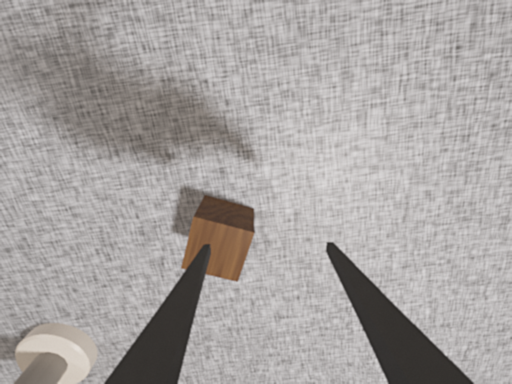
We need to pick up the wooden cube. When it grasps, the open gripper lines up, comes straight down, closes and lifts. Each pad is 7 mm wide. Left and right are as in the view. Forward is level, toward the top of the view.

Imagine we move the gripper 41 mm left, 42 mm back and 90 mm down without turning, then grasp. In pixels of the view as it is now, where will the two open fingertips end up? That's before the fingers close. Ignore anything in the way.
(186, 236) and (256, 235)

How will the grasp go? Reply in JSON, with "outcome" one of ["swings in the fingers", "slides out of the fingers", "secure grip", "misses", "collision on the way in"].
{"outcome": "secure grip"}

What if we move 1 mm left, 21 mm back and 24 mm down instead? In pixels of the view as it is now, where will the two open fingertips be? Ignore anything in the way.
(216, 255) and (313, 253)

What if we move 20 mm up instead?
(204, 269) and (336, 266)

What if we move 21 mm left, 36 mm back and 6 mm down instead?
(183, 289) and (287, 287)

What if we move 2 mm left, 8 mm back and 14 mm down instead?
(211, 246) and (315, 244)
